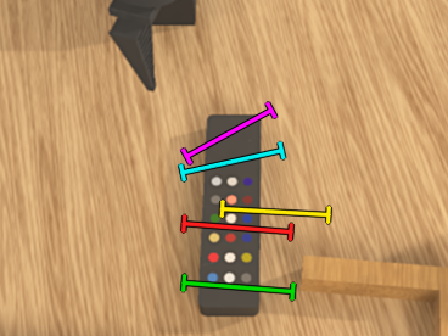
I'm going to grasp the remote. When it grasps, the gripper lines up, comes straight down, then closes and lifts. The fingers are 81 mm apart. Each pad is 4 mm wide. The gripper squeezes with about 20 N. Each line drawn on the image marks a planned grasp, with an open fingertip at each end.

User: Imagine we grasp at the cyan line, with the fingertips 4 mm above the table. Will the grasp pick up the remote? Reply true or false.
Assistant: true
